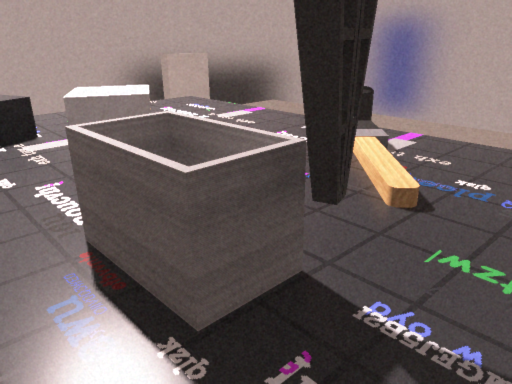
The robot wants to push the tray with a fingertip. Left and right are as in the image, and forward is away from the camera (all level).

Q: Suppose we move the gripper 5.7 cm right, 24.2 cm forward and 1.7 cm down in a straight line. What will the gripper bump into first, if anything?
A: Nothing
